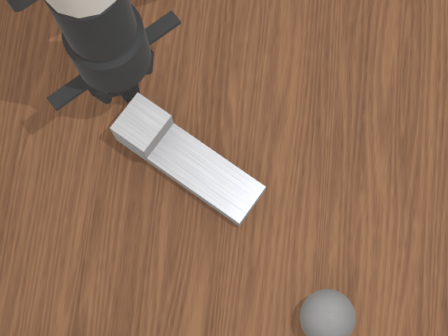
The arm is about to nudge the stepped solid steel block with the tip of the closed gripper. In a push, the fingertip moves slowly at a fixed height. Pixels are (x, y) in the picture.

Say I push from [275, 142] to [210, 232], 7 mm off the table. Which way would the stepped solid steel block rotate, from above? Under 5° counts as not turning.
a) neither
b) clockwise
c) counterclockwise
b
